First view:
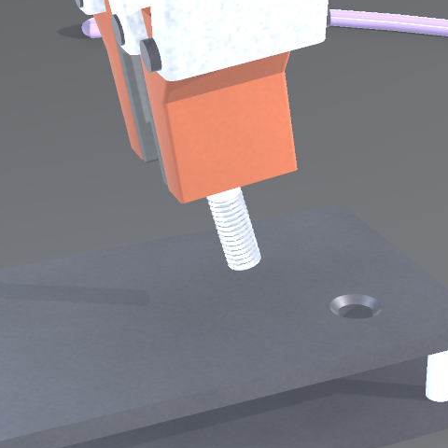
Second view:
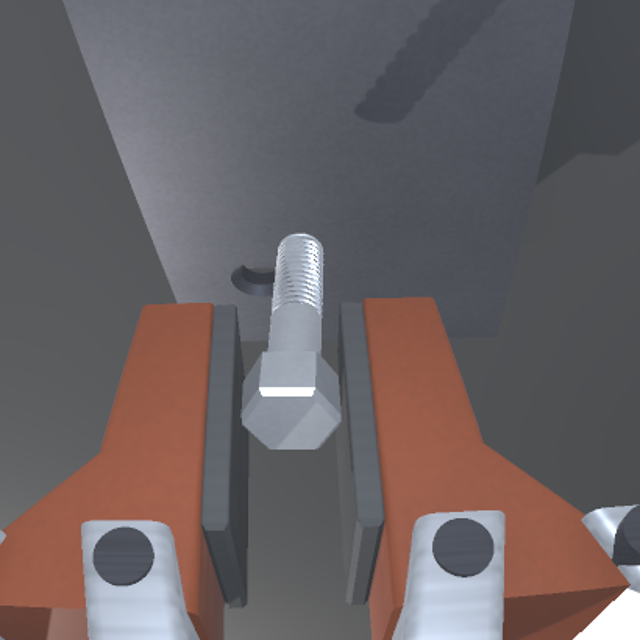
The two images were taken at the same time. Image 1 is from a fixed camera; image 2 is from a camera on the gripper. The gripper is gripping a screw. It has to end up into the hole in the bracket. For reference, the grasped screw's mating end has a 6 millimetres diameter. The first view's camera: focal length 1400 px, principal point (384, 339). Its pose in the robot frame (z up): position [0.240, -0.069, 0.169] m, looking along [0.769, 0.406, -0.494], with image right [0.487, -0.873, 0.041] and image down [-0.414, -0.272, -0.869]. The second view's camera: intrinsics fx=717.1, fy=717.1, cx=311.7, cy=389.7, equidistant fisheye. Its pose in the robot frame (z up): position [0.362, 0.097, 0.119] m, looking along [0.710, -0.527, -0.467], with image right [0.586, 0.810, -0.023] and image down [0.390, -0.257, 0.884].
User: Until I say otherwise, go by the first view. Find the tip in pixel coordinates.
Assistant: (244, 261)

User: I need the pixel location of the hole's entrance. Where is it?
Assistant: (356, 306)

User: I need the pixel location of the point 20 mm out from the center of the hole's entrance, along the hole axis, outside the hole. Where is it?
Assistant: (359, 202)

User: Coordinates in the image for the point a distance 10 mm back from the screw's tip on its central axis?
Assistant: (229, 212)

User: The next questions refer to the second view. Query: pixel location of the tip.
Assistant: (300, 250)

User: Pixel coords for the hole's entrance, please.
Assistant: (260, 279)

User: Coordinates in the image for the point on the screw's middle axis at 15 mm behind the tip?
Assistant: (295, 328)

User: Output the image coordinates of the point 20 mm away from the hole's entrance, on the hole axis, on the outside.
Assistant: (251, 392)

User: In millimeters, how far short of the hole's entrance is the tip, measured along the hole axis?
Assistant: 9 mm

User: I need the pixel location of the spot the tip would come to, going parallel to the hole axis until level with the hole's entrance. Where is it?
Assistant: (302, 201)

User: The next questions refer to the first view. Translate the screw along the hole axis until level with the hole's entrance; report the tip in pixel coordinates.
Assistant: (245, 306)

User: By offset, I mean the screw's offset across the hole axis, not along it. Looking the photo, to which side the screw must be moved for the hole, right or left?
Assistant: Right

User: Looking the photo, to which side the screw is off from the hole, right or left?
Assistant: Left

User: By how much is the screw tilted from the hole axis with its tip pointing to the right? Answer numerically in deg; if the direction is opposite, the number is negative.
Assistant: 14

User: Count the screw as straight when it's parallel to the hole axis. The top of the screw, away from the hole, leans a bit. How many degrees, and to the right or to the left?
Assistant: 14° to the left

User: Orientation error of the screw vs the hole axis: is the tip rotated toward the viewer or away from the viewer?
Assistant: Away

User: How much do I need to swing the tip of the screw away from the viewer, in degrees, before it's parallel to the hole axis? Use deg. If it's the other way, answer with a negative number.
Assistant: -6
